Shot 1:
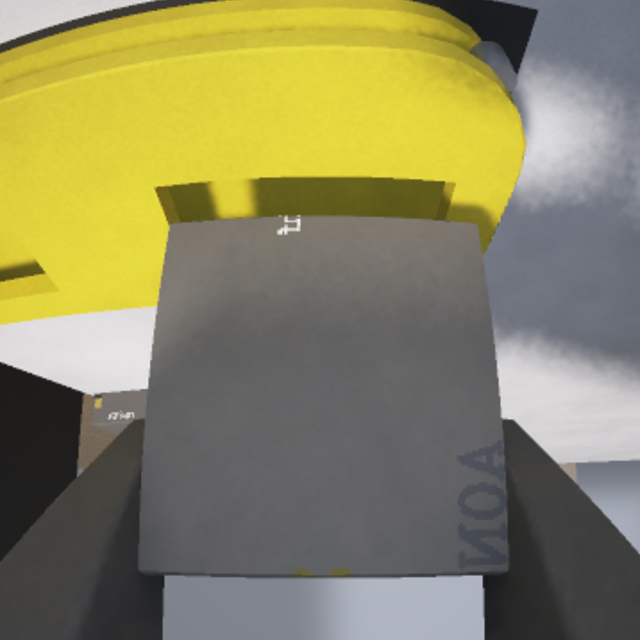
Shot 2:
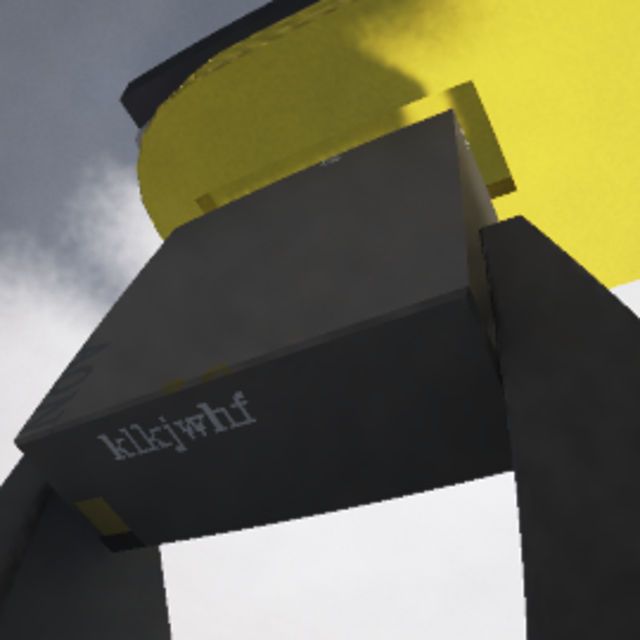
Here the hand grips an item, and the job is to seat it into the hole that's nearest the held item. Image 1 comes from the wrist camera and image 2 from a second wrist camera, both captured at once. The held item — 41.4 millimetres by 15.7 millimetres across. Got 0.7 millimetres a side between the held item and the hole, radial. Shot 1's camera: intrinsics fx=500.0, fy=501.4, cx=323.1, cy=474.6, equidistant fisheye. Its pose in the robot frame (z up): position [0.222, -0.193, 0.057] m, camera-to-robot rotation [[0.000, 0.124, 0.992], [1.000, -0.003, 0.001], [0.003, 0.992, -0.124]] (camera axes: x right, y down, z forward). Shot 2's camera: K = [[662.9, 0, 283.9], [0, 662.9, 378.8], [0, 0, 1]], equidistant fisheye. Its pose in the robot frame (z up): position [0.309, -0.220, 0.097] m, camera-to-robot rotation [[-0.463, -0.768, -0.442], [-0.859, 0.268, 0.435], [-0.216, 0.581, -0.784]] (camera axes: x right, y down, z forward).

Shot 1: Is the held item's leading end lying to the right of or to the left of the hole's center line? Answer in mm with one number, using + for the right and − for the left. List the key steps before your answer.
Leading end at [323, 246], hole at [305, 216]
Gap along the axis ≈ 6.2 mm
Pushed straight in, it lands at [323, 216]
Its miss has a component of 18.0 px to the right
Scale that way ≈ 6.63 px/mm
Offset = 18.0 / 6.63 = 2.7 mm
=> 2.7
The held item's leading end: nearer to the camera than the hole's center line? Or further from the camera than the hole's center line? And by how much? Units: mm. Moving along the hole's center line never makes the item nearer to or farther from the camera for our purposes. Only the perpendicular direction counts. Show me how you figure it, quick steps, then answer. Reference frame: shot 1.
Shot 1: leading end at [323, 246], hole at [305, 216]
Shot 2: leading end at [330, 219], hole at [352, 191]
Let g be the gap along the axis, d the offset away from shot 1's camera, and s the offset to the right in shot 1
s ≈ 2.7 mm
In shot 1 it looks 4.4 mm out along the axis: 0.73 g + 0.68 d - 0.02 s = 4.4
In shot 2 it looks 4.2 mm out along the axis: 0.44 g - 0.74 d + 0.51 s = 4.2
Solving: g = 6.2 mm, d = -0.1 mm
=> 0.1 mm nearer
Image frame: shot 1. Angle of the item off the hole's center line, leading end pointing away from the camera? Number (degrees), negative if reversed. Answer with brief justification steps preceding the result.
Leading end at [323, 246]
30 mm back along its center line: [323, 449]
If it were straight, that would be at [324, 444]
The difference has a component of 6.0 px further from the camera
At about 2.35 px/mm, that's 6.0 / 2.35 = 2.6 mm
Its back end leans asin(2.6 / 30) = 5° that way, so its leading end points nearer to the camera
=> -5
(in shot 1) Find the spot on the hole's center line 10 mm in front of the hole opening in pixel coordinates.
[304, 267]
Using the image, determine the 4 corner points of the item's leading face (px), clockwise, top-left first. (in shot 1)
[170, 221], [476, 221], [451, 278], [195, 278]
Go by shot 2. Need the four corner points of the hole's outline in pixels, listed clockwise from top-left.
[194, 199], [472, 79], [517, 190], [253, 287]
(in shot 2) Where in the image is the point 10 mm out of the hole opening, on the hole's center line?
[345, 225]
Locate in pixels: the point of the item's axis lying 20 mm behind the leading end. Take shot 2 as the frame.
[303, 293]
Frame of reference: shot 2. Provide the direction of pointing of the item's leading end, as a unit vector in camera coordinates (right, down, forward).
[0.20, -0.60, 0.77]
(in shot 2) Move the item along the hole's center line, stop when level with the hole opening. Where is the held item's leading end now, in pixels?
[335, 198]
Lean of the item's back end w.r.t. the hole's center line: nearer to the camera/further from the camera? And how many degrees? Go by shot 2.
4° nearer
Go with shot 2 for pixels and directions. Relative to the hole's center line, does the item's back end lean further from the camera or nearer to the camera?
Nearer
